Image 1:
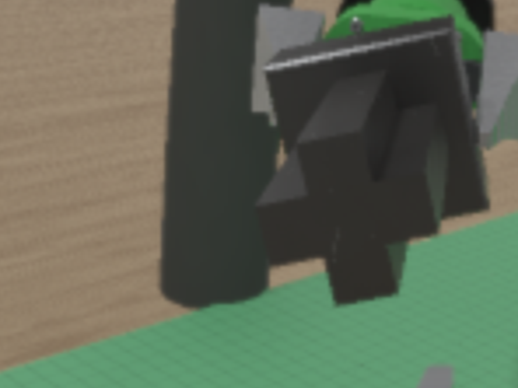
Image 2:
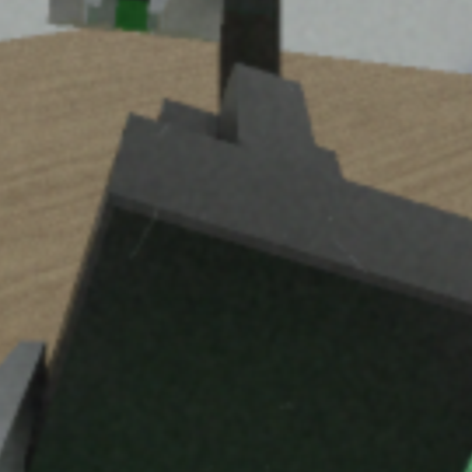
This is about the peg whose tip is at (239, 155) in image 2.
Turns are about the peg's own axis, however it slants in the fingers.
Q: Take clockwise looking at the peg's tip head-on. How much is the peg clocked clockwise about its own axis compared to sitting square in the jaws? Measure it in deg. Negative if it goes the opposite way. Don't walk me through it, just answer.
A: -18

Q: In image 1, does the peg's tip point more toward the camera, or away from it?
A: Toward

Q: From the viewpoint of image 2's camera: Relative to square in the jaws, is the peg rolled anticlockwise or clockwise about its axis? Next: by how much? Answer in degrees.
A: Clockwise, 18°
